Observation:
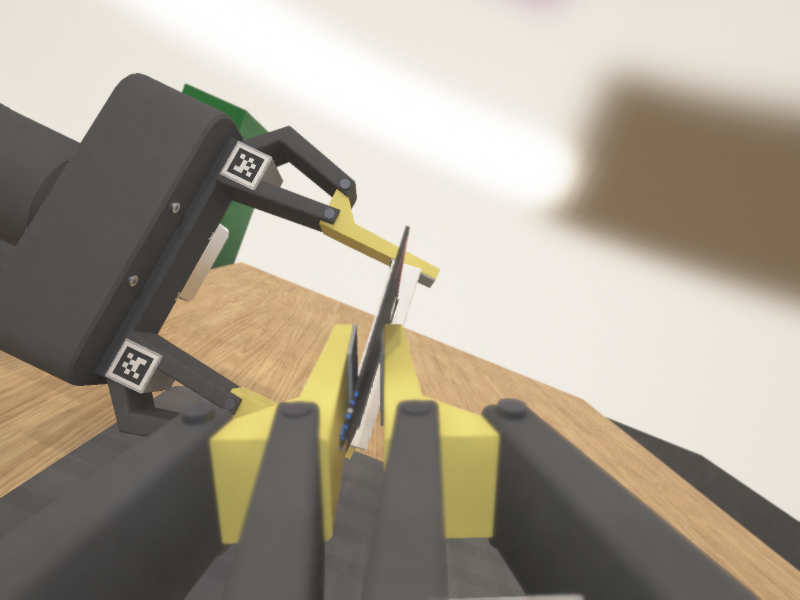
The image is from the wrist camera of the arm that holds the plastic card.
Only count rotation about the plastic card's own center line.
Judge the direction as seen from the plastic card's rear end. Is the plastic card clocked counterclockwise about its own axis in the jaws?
No
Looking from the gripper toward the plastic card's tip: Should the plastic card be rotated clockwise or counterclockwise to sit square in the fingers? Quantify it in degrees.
18° counterclockwise
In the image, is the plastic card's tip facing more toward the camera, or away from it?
Away
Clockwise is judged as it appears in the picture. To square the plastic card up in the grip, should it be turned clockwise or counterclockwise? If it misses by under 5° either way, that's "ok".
Counterclockwise
